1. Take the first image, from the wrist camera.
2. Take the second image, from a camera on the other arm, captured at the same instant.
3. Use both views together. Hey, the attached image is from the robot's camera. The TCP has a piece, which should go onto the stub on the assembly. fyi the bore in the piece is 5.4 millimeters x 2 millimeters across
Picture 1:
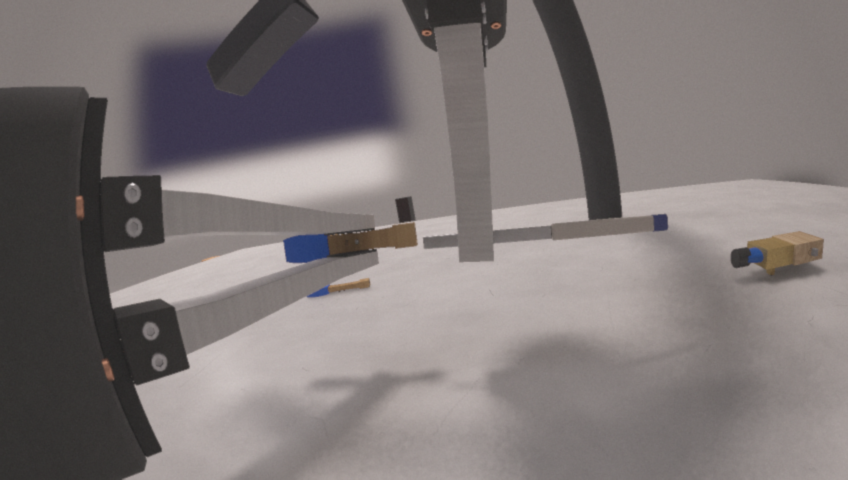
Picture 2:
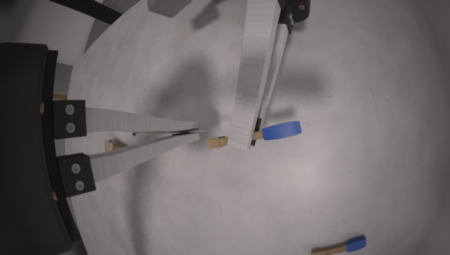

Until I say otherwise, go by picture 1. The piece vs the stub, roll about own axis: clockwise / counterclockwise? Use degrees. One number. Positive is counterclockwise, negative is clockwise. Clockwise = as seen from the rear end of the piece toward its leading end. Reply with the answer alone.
0
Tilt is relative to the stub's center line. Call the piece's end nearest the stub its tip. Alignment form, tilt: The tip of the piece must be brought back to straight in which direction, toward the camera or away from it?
The tip must be brought back 8° toward the camera.
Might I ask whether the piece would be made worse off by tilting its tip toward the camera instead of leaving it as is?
No
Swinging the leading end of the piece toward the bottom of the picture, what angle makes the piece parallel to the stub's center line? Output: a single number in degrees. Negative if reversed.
+2
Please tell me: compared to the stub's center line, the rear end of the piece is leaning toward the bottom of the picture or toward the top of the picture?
Down
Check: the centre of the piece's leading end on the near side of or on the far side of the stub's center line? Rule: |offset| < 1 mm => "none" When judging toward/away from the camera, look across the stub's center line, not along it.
Far side
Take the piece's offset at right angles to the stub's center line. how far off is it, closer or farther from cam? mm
farther, 8.7 mm
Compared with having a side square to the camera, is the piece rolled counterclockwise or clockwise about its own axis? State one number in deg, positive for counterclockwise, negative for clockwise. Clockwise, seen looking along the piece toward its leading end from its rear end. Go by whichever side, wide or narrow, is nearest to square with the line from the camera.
-2
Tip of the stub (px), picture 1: (423, 242)
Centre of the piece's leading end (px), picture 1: (415, 233)
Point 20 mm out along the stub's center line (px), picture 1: (376, 246)
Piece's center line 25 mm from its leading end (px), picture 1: (359, 241)
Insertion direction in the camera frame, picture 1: [0.97, -0.08, -0.22]
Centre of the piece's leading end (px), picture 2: (211, 143)
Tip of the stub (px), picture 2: (207, 130)
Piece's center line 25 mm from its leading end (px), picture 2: (244, 137)
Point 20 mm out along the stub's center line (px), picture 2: (231, 129)
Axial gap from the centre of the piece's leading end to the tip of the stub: 4.9 mm
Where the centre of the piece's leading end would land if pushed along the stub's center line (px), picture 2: (205, 143)
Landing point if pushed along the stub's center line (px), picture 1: (427, 232)
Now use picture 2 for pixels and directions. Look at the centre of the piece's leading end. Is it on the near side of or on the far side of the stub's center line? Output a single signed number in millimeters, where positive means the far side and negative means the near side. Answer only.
-2.5
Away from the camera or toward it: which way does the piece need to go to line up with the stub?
away
